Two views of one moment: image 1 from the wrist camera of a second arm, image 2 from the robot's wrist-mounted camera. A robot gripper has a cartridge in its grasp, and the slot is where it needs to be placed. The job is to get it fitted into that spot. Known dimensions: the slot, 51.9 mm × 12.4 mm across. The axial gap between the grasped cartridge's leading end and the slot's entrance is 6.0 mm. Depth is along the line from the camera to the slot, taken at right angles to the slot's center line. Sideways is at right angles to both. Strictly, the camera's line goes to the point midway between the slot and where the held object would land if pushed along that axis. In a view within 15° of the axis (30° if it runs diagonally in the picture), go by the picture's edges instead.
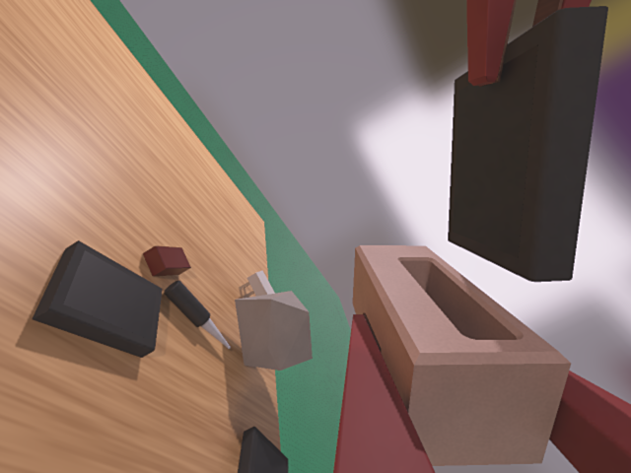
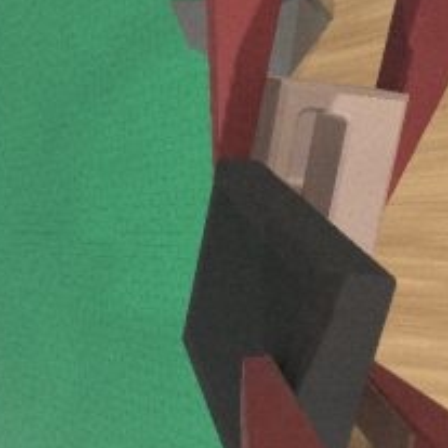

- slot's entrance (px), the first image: [444, 286]
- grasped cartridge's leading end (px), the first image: [495, 255]
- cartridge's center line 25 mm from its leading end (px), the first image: [500, 182]
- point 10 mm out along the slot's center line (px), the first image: [448, 256]
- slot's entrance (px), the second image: [307, 213]
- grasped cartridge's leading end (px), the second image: [220, 255]
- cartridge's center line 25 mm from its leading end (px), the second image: [250, 303]
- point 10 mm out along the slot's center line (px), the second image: [321, 224]
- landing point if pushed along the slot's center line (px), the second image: [215, 248]
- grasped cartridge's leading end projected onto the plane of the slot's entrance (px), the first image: [492, 272]
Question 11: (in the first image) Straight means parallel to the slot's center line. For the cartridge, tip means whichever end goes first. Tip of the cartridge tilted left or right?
Right
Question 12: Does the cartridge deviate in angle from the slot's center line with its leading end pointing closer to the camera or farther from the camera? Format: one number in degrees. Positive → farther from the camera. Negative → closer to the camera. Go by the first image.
-2
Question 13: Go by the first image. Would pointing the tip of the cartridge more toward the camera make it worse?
Yes
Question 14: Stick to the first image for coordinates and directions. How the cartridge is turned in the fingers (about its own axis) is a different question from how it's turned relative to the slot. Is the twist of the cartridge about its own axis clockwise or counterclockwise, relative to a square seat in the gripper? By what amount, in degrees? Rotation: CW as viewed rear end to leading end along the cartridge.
6° clockwise
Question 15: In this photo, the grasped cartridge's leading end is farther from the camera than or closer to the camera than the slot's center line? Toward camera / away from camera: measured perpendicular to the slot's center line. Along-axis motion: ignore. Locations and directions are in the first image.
farther
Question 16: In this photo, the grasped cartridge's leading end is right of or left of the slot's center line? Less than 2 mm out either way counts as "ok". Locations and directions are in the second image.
left
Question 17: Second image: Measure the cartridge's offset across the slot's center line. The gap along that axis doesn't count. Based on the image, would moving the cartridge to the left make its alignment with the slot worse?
Yes
